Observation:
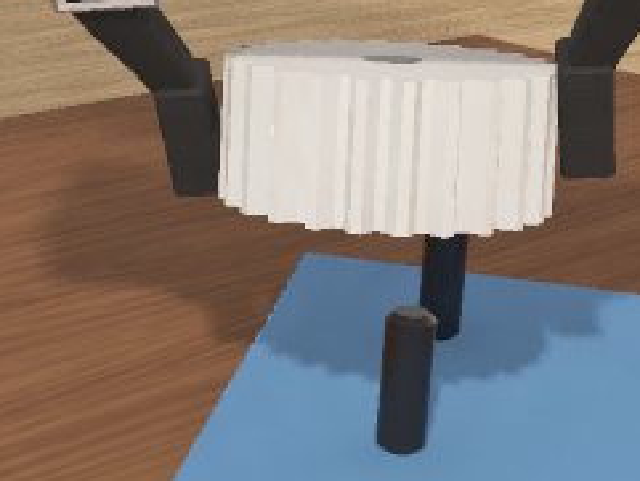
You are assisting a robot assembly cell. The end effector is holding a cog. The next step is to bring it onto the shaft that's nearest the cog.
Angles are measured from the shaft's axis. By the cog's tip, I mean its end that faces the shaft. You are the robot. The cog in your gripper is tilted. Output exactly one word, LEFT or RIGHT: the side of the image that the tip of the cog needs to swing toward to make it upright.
LEFT
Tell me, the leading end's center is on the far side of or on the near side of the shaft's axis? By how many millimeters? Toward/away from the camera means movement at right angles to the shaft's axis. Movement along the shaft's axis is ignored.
near side, 2.2 mm
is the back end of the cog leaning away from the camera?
yes
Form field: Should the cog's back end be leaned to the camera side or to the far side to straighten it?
The back end should be leaned 6° to the camera side.
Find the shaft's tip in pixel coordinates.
(411, 311)
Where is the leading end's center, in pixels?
(384, 201)
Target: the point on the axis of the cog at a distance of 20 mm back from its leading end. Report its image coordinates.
(390, 82)
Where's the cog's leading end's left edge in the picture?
(236, 193)
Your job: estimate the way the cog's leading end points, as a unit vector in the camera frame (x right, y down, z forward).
[-0.03, 0.99, 0.17]
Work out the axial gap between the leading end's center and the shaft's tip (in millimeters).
19.6 mm
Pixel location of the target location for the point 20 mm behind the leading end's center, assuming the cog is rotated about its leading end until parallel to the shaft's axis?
(393, 85)
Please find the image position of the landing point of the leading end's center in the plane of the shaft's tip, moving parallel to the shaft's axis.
(375, 312)
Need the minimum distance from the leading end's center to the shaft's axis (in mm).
6.5 mm
